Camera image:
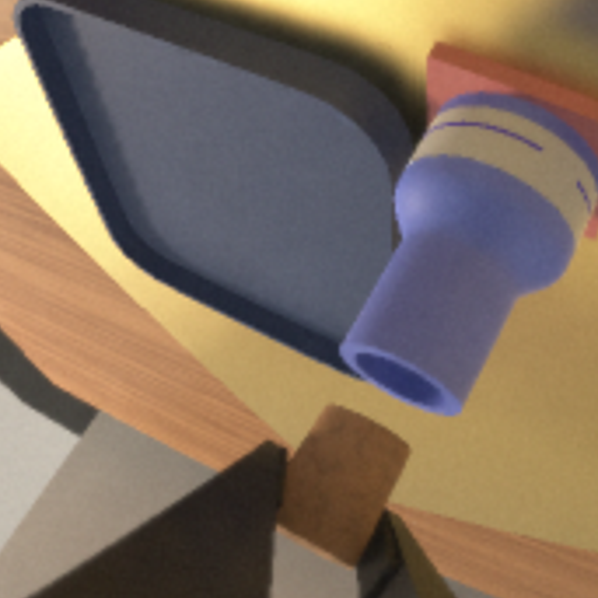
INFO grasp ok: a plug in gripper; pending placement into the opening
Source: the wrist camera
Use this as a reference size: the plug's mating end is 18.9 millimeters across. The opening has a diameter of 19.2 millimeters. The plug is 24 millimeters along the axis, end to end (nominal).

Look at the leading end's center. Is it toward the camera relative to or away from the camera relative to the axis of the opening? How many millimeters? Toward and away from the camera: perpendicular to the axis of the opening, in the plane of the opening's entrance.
Hard to tell from this view: probably between 2.0 mm toward and 9.0 mm away. I'd look again from closer, or from another side.
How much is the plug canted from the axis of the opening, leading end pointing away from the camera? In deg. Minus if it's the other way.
0
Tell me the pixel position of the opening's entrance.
(400, 380)
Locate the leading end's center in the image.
(368, 429)
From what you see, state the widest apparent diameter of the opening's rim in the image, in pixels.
103 px
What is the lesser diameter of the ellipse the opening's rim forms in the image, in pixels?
28 px
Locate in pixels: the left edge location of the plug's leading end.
(325, 406)
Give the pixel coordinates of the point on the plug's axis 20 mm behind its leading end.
(313, 525)
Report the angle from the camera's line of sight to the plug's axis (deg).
78 degrees
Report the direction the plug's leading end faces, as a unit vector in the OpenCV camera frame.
[0.49, -0.77, 0.40]
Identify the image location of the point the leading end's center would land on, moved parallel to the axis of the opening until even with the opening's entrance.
(396, 378)
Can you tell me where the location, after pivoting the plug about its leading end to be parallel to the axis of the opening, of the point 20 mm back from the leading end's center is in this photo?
(313, 525)
